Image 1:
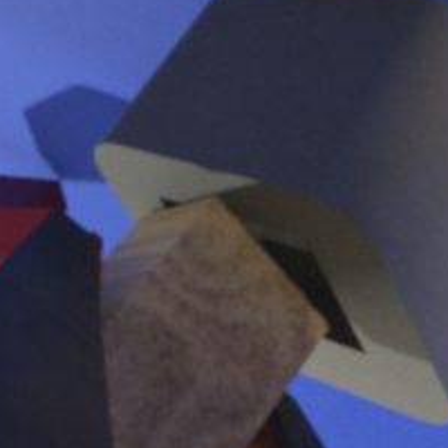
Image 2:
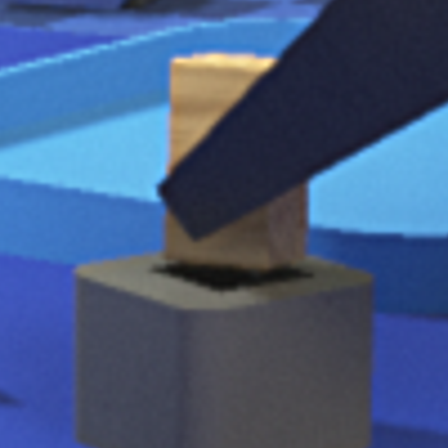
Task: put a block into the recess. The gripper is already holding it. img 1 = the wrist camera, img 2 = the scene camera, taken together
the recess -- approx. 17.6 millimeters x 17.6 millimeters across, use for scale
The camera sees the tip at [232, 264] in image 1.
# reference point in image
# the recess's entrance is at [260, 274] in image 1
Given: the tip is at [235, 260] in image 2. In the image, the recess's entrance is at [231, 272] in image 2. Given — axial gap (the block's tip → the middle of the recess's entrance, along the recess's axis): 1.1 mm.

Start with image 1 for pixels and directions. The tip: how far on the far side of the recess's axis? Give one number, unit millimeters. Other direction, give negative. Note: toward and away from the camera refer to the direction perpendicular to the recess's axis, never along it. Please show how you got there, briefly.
Image 1: tip at [232, 264], recess at [260, 274]
Image 2: tip at [235, 260], recess at [231, 272]
Let g be the gap along the axis, d the offset away from image 1's camera, and s the offset to the right in image 1
s ≈ -2.7 mm
In image 1 it looks 0.8 mm out along the axis: 0.93 g + 0.38 d + 0.01 s = 0.8
In image 2 it looks 0.5 mm across the axis (right is positive): -1.0 d + 0.01 s = 0.5
Solving: g = 1.1 mm, d = -0.5 mm
Final answer: -0.5

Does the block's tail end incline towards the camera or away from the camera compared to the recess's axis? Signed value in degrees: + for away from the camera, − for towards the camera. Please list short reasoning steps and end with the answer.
If it were straight, the block would be seen about 68° from end-on
It's seen about 67° from end-on
Its tail end leans 68 - 67 = 1° towards the camera, so its tip points away from the camera
Final answer: -1

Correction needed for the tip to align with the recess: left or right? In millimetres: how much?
2.7 mm right

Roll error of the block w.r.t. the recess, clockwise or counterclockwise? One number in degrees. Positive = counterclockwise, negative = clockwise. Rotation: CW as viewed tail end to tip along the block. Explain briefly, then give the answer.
Across its tip, its midline runs from [182, 207] to [282, 322]
Matched to the recess, that would run from [207, 210] to [256, 315]
So it's rolled about 30° counterclockwise
Final answer: 30

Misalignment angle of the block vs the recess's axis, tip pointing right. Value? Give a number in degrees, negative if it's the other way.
6

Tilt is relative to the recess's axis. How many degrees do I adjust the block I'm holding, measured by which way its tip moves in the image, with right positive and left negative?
-6°
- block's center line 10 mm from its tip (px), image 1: [168, 344]
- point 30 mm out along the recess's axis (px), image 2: [234, 64]
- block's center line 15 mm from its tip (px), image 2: [240, 156]
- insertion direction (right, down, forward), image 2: [-0.03, 0.97, 0.22]
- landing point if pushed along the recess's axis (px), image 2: [235, 267]
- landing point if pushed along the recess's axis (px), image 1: [238, 255]

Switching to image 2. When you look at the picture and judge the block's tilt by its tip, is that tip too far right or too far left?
The tip is too far left.

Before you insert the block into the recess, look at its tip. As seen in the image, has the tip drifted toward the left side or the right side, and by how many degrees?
The left side, 2 degrees
